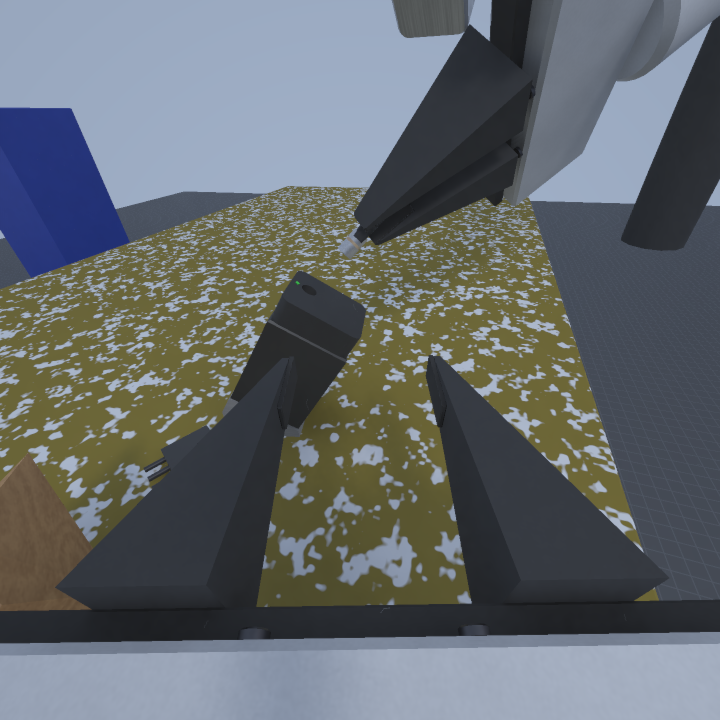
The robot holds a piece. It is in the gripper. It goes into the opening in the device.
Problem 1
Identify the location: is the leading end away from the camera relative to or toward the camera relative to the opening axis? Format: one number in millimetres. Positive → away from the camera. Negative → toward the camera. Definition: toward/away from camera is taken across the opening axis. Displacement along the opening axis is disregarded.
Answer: -1
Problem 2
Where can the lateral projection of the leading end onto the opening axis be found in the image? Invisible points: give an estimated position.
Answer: (332, 246)
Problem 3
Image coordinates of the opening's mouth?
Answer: (309, 290)
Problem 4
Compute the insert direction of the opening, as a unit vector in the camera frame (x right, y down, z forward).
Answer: [-0.50, 0.67, 0.54]
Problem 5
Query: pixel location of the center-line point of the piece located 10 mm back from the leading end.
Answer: (358, 237)
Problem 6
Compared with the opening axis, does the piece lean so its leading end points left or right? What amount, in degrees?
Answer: Left, 12°
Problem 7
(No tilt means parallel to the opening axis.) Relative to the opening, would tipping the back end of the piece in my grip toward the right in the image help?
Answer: No
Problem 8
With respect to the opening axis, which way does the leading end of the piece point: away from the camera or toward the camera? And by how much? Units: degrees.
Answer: Toward, 21°
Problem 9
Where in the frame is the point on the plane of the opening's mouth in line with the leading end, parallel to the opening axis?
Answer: (319, 296)
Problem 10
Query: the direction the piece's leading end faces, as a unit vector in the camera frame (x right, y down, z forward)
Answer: [-0.68, 0.72, 0.16]
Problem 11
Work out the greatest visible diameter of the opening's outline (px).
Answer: 16 px
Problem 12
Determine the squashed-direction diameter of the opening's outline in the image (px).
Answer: 8 px
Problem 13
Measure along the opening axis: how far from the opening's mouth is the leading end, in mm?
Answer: 27 mm
